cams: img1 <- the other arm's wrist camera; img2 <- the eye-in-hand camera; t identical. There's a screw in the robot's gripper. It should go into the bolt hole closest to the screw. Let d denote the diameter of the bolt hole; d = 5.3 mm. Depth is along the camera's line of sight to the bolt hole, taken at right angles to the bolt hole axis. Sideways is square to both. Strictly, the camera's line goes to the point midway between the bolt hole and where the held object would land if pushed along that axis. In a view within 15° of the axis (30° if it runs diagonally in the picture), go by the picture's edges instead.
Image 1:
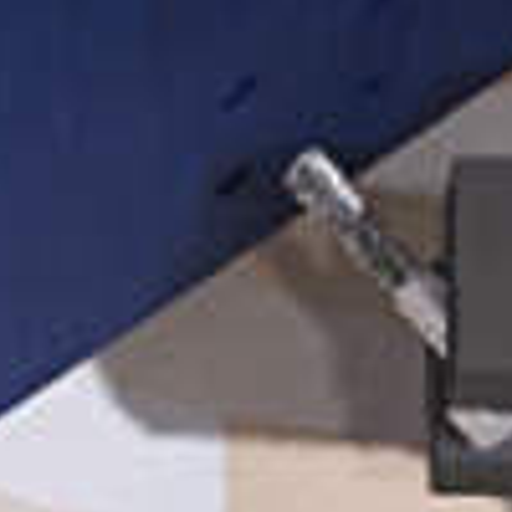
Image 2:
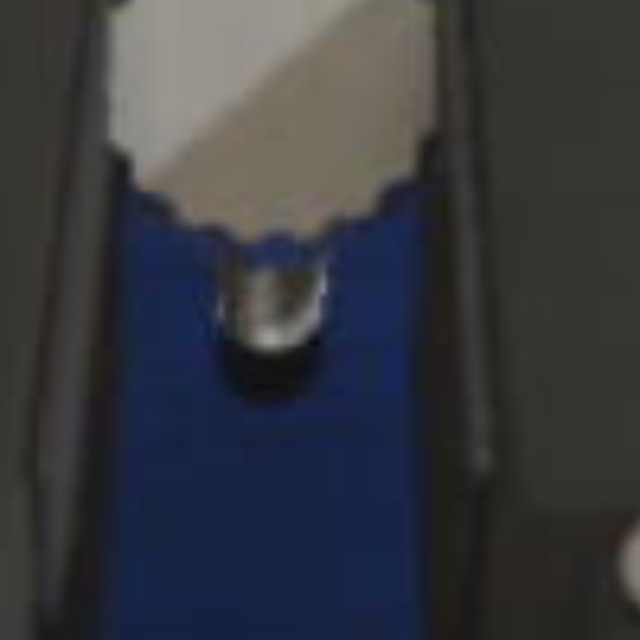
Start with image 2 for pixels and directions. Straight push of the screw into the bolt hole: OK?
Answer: Yes. It's lined up and straight, so slide it straight in.
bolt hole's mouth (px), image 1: [238, 93]
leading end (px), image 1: [303, 166]
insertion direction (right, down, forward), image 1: [-0.61, -0.72, 0.34]
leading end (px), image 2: [269, 295]
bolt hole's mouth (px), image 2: [269, 349]
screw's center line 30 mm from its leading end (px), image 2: [273, 107]
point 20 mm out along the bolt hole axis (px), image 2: [271, 244]
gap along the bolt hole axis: 10.9 mm
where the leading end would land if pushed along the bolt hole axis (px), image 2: [268, 349]
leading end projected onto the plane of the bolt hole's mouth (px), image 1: [238, 93]
